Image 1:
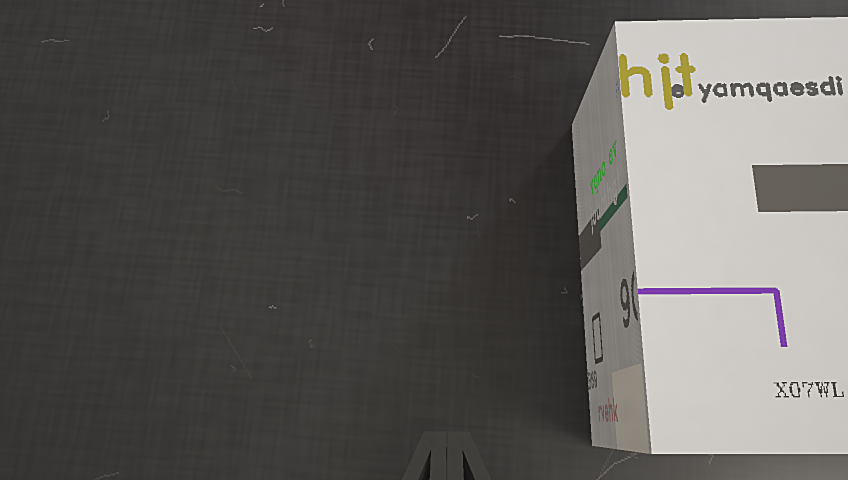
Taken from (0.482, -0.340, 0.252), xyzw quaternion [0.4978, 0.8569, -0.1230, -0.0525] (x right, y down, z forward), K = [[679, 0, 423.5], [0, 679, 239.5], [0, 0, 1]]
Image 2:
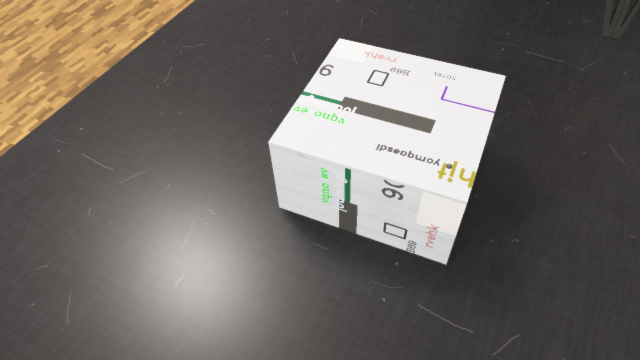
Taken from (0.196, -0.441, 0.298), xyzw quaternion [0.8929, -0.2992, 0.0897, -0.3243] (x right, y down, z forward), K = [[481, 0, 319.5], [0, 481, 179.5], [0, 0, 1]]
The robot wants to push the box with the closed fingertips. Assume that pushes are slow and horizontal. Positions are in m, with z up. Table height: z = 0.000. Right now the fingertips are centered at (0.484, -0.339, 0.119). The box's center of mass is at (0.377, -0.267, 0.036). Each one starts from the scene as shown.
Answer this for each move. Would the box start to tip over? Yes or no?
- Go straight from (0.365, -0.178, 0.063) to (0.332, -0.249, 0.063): No
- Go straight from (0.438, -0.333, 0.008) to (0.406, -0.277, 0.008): No
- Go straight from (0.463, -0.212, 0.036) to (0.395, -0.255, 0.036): No
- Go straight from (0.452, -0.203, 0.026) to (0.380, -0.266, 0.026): No
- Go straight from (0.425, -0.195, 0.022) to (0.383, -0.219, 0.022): No
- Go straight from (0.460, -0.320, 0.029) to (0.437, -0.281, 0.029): No
